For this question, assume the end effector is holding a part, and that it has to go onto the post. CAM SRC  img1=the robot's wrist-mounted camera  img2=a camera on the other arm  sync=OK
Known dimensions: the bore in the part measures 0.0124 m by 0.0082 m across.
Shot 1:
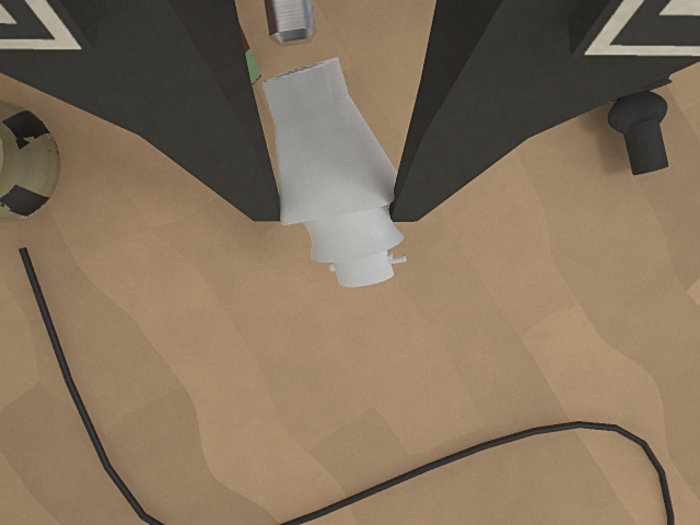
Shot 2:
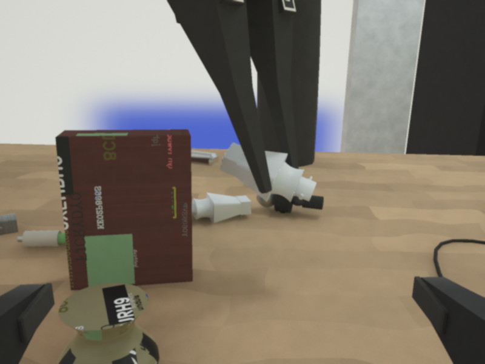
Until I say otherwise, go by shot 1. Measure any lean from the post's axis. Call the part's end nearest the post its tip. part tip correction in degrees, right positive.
9
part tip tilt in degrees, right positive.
-9
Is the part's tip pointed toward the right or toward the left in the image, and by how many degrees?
Toward the left, 9°
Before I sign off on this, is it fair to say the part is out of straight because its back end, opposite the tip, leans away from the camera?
Yes
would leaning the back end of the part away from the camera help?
no
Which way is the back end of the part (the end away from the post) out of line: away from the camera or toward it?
Away from the camera
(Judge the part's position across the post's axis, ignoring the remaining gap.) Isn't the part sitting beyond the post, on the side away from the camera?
No
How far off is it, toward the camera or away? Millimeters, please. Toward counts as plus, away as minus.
+3 mm
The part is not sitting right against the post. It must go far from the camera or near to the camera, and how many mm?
Far from the camera, by 3 mm.
